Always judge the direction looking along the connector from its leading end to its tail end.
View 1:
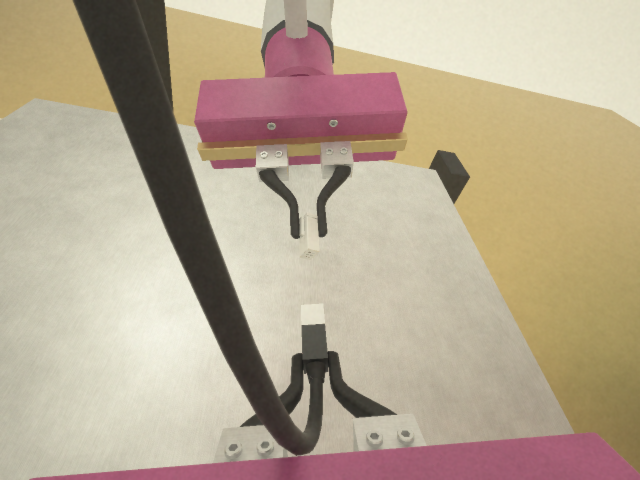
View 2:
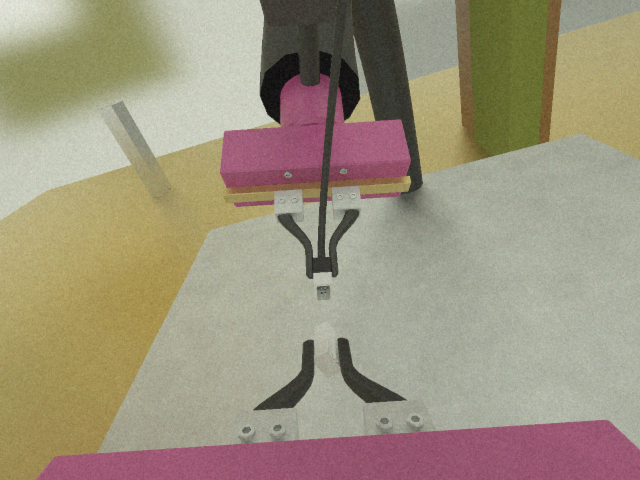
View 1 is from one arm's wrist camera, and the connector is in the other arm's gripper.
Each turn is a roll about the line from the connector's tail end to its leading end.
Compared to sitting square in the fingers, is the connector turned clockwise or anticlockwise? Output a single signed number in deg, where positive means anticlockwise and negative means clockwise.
-31
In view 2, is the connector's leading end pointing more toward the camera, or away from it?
Away
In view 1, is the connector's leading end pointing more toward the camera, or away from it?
Toward
